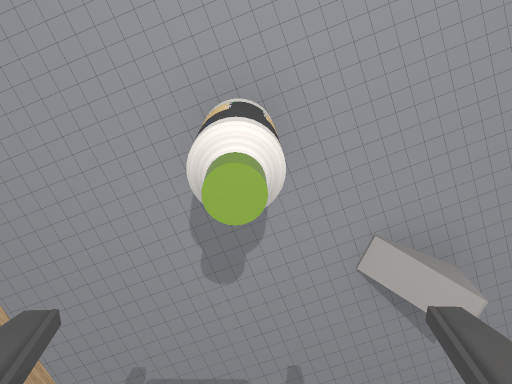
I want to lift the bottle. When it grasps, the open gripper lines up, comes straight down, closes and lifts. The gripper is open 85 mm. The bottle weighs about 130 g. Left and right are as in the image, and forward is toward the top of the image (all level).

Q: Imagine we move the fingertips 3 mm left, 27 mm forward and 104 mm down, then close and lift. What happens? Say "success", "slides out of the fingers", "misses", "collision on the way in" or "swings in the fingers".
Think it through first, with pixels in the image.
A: Open fingertips: [140, 119] and [333, 119]
Their height above the table: 97 mm
Way in: clear.
Between the pads: nothing. They close 12 mm to the side of it.
Answer: misses
